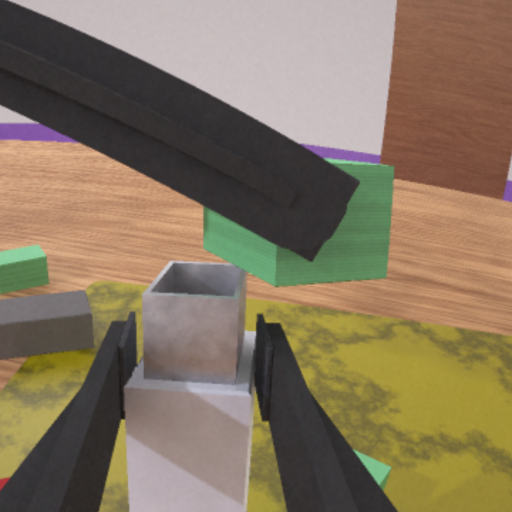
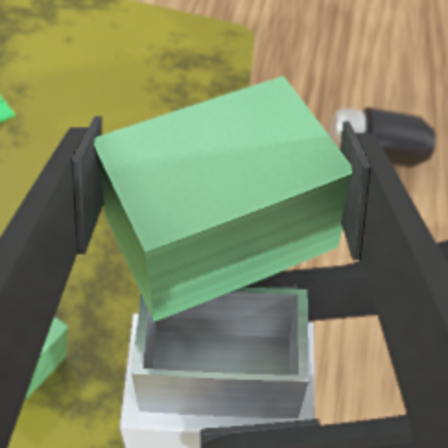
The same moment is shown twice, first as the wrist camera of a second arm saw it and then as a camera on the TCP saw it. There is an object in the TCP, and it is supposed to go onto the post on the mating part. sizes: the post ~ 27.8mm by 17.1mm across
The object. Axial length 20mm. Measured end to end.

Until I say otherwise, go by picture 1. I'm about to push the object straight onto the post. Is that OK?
No. Turn the object 27° clockwise, as seen from its rear end. Move the object 17.0 mm left. Then guide it straight on.
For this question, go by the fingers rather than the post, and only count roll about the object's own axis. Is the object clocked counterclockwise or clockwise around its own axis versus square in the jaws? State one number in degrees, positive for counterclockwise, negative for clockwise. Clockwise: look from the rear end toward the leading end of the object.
26
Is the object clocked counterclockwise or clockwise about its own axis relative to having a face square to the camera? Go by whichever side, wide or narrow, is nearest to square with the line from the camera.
Counterclockwise
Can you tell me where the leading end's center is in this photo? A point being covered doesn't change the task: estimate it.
(287,262)
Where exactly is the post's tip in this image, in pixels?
(200,277)
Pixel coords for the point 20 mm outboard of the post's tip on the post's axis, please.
(201,175)
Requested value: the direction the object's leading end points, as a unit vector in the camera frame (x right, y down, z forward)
[0.00, 0.94, 0.34]
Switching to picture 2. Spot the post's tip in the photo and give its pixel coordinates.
(222,331)
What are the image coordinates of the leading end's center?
(220,233)
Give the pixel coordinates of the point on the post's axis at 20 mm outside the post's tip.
(225,263)
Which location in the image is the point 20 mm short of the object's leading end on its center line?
(221,156)
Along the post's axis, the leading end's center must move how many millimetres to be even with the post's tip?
3.7 mm
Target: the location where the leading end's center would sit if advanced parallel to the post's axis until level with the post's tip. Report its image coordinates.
(219,245)
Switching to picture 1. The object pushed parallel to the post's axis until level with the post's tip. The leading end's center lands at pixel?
(286,280)
